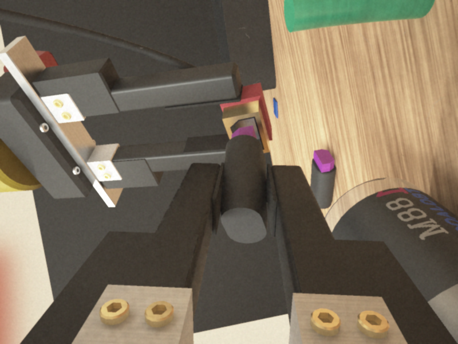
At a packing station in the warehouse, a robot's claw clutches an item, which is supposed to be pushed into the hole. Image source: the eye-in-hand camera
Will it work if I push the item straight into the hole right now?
Yes. It's lined up and straight, so slide it straight in.
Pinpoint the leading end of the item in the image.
(246,142)
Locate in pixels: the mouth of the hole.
(246,136)
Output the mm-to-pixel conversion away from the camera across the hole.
1.5
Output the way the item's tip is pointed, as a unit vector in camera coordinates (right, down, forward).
[0.05, -0.71, 0.70]
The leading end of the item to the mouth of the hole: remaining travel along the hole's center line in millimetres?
5 mm
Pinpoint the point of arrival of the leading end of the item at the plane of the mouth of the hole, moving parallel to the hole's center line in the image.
(246,135)
